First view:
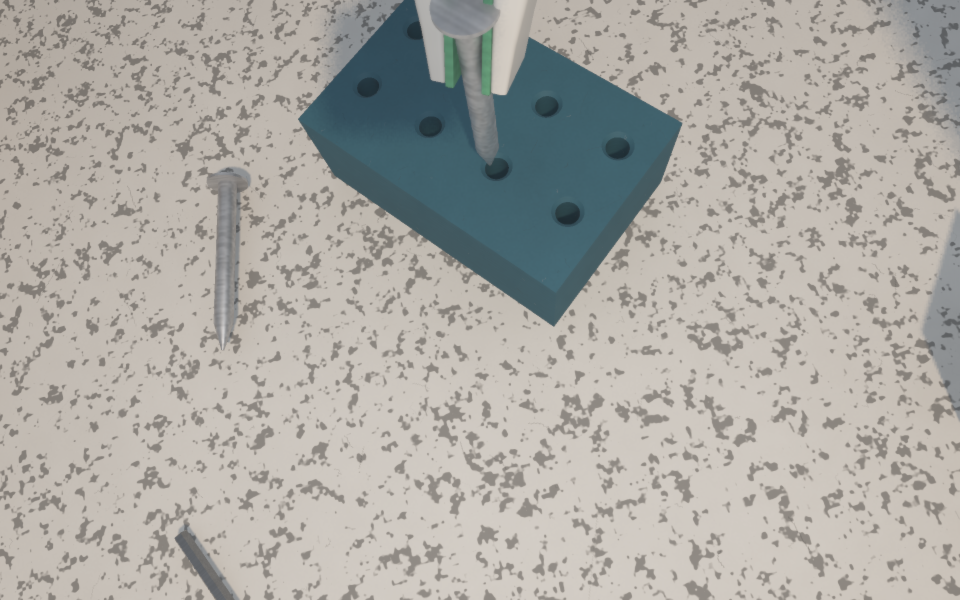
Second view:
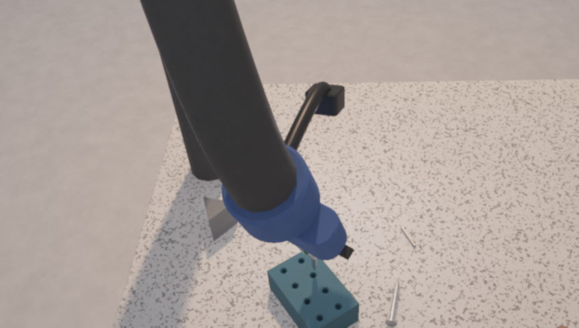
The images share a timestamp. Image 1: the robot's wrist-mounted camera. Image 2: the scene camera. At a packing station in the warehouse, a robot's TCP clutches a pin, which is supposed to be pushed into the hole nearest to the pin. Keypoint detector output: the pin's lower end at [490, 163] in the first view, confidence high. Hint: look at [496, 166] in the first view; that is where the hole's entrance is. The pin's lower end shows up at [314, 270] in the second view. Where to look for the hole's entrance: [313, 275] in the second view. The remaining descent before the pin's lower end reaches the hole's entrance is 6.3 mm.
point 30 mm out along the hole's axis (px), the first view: [487, 103]
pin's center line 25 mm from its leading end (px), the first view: [481, 110]
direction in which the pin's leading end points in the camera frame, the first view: [0.09, 0.29, 0.95]
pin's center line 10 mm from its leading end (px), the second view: [314, 265]
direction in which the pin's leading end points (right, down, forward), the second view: [0.07, 0.70, 0.71]
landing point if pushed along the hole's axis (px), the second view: [314, 273]
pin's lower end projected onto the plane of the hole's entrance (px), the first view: [491, 175]
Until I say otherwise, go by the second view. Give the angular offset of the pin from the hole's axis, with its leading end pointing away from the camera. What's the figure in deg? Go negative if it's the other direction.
0
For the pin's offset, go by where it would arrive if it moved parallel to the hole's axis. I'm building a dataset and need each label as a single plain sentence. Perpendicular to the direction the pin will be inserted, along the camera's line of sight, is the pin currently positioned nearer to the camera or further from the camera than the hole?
It is positioned further from the camera.
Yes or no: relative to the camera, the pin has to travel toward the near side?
Yes
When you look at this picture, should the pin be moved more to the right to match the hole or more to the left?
left
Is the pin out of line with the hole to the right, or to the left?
right
